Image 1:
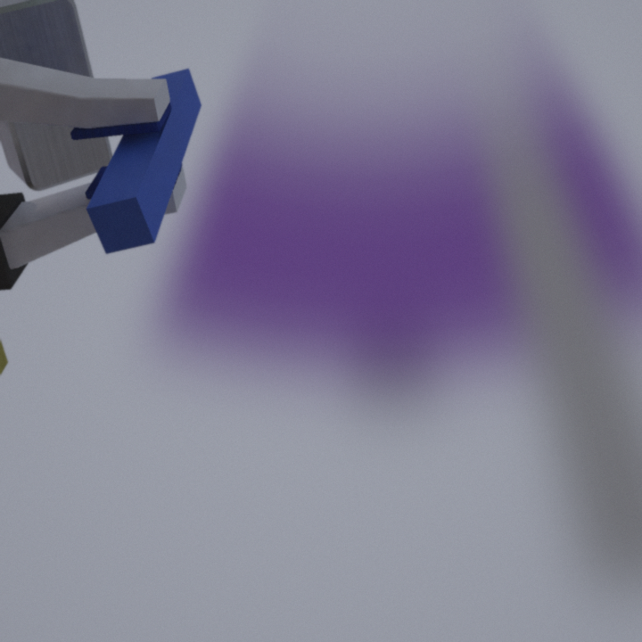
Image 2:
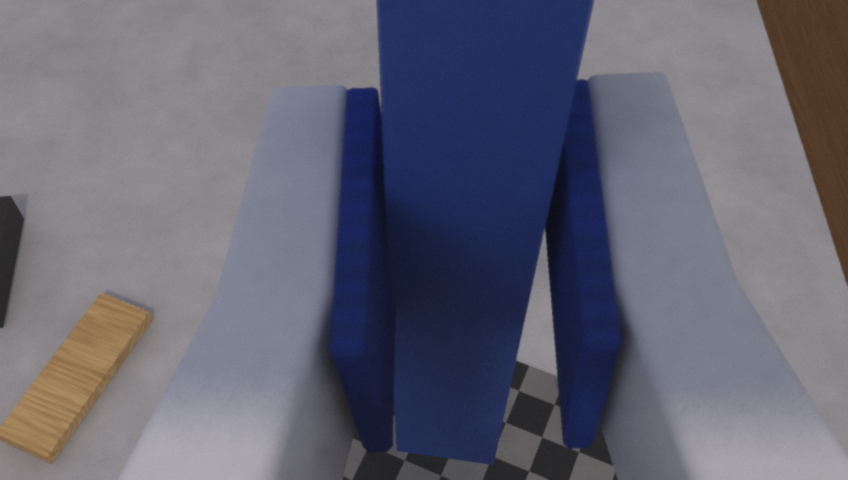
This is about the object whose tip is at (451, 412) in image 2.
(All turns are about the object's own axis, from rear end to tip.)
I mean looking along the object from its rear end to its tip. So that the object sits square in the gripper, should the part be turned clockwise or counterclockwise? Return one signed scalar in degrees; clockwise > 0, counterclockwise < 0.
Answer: -8
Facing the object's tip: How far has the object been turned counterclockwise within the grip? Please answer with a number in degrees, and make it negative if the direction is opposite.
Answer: +8
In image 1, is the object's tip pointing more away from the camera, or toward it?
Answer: Toward
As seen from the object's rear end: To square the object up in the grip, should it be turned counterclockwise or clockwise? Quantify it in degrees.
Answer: Counterclockwise, 8 degrees
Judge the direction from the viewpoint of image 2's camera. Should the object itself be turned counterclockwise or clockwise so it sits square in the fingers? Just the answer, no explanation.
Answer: Counterclockwise
